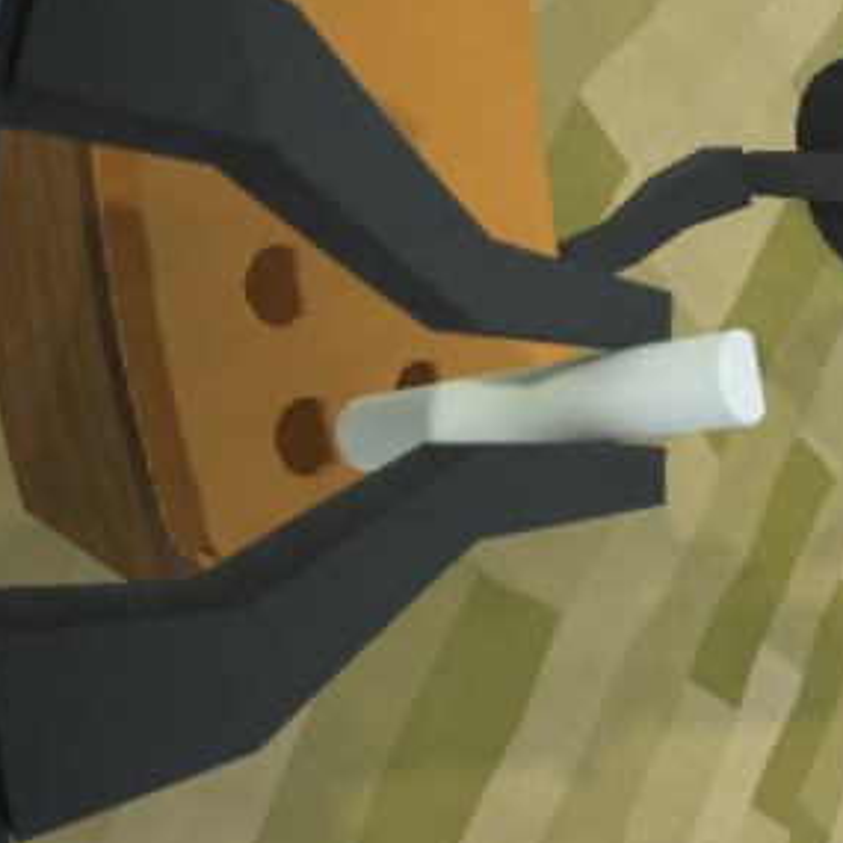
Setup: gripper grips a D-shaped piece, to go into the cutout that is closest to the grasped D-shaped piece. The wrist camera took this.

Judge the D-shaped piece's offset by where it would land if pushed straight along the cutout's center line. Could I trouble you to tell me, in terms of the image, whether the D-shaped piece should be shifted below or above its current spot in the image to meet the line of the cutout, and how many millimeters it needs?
Below, 1.3 mm
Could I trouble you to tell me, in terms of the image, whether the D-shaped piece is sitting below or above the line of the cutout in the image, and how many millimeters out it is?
Above, 1.3 mm
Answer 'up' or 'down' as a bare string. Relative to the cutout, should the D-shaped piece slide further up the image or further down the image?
down
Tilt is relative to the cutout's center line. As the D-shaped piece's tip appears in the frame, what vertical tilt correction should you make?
Tip tilted up
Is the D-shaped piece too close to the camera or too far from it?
Too far
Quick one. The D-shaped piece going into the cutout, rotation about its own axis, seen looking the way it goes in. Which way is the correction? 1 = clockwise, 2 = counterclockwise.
2
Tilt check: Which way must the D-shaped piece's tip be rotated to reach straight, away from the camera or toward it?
The tip must be rotated 6° away from the camera.
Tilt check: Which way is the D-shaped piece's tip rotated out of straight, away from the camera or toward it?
The tip is rotated 6° toward the camera.
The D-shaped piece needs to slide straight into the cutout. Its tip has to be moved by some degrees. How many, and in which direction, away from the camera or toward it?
6 degrees, away from the camera.
